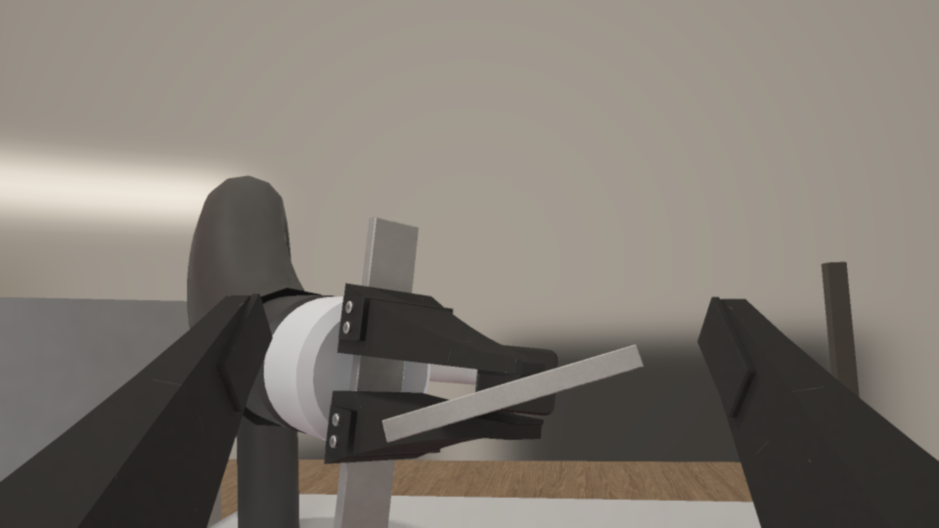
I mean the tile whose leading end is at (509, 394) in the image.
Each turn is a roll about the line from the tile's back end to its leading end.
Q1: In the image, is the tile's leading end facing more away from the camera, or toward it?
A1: toward
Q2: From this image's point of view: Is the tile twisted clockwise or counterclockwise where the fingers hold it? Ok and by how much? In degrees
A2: counterclockwise, 22°
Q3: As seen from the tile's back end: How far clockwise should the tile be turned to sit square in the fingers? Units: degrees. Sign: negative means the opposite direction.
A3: -22
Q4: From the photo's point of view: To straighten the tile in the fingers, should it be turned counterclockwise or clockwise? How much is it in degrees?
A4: clockwise, 22°
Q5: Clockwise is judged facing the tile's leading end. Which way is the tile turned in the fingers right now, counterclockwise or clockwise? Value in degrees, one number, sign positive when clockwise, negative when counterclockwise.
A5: -22
